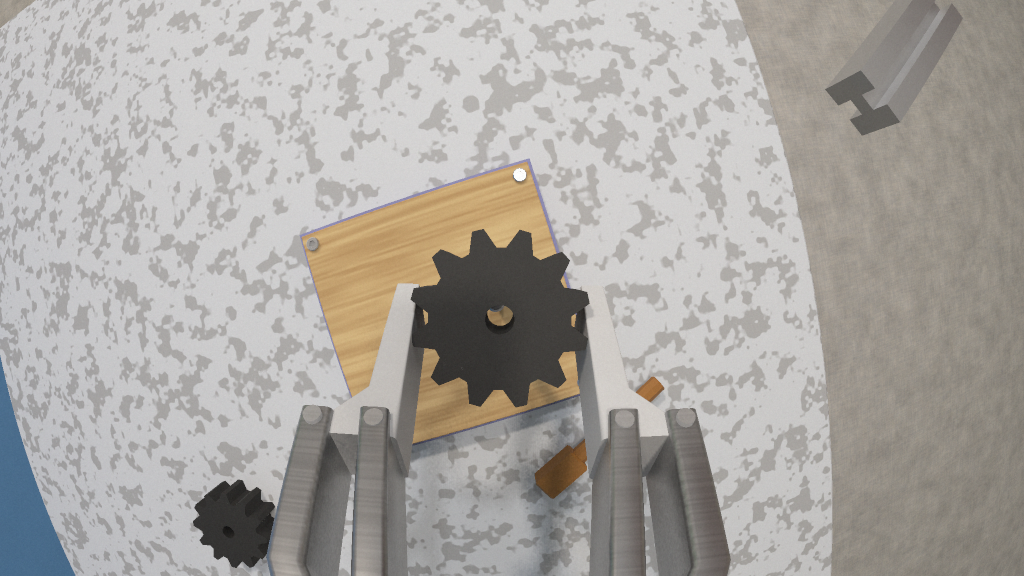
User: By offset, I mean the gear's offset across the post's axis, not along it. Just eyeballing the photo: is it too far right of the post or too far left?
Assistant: It's too far right.
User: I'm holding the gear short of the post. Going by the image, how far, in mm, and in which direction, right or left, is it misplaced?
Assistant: 1.5 mm, right
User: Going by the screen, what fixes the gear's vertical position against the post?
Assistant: Bring it higher
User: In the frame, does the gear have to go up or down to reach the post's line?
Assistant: It has to go up in the frame.
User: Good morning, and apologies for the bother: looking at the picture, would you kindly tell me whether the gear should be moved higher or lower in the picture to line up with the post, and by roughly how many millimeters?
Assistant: Higher, by 2.3 mm
